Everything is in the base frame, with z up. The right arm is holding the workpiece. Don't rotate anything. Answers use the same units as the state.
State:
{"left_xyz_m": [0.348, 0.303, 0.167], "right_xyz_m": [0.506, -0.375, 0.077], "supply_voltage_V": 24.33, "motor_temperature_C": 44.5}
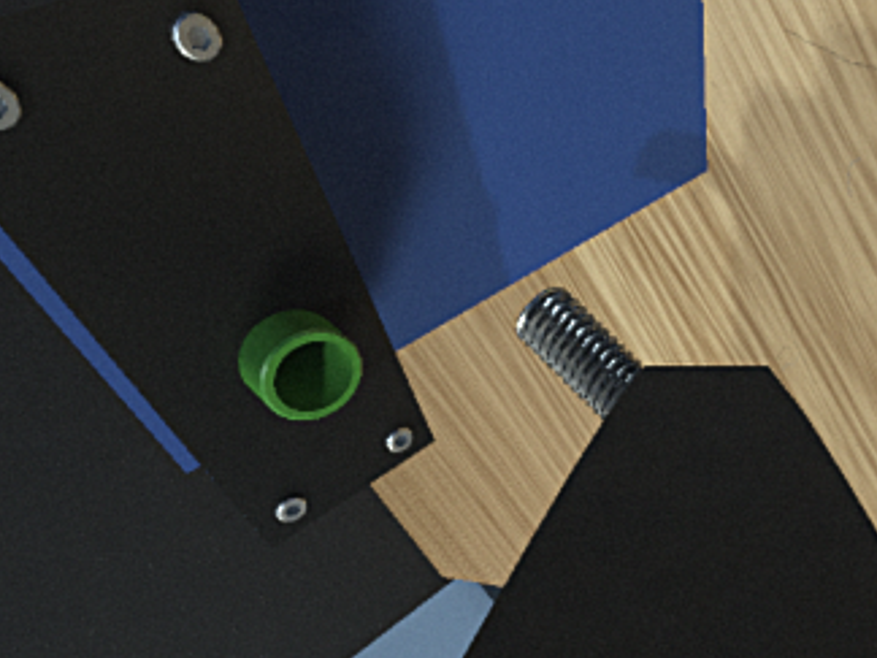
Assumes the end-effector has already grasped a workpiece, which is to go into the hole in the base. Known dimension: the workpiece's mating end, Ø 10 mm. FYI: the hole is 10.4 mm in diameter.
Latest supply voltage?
24.33 V
